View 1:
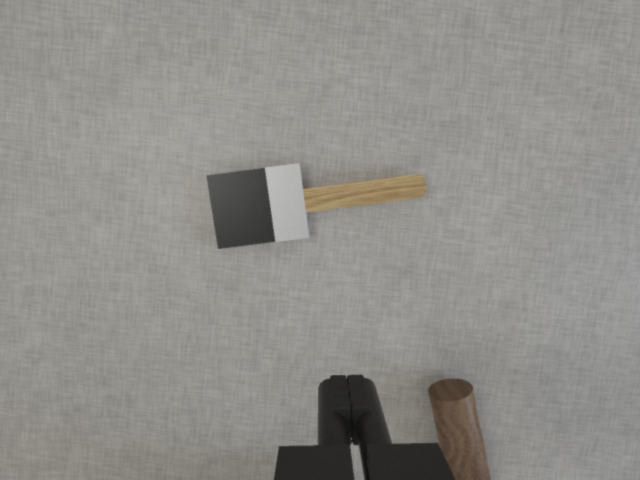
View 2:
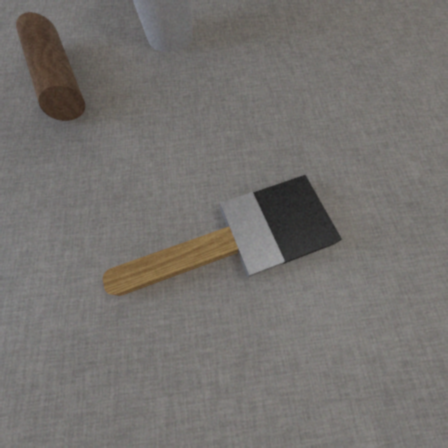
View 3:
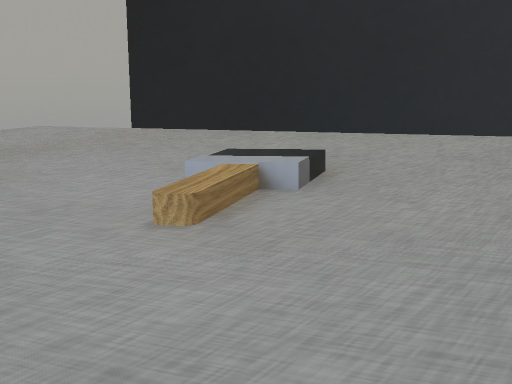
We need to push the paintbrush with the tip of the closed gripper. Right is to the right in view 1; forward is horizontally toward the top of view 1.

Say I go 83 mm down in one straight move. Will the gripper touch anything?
No
